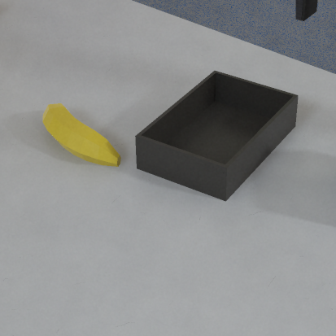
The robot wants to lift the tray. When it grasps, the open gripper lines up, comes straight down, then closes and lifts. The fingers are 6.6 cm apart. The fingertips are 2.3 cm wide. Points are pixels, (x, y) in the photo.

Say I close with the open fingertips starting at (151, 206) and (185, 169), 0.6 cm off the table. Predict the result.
It's held firmly, and lifts cleanly.
